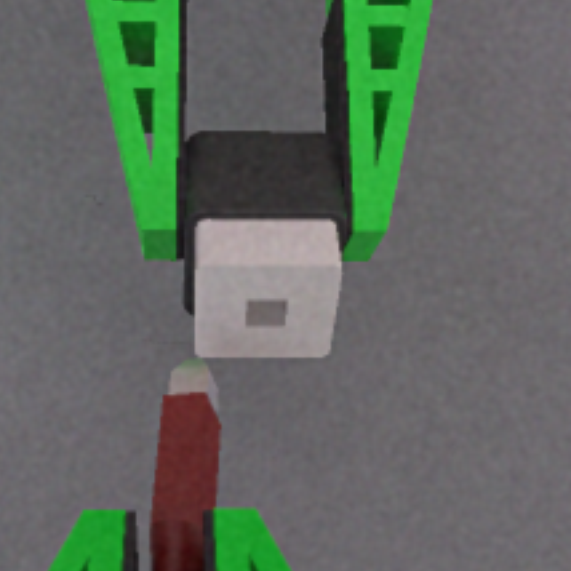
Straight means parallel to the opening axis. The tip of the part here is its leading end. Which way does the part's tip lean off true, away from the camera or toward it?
Toward
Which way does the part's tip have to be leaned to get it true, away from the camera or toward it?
Away
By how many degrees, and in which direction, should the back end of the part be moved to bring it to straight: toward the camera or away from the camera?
3.8°, toward the camera
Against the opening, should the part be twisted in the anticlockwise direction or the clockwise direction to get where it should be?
clockwise
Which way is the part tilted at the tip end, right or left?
Right
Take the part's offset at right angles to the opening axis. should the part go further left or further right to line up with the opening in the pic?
further right
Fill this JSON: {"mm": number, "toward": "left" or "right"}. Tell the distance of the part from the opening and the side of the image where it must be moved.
{"mm": 9, "toward": "right"}
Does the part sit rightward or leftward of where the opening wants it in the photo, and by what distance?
Leftward, 9 mm
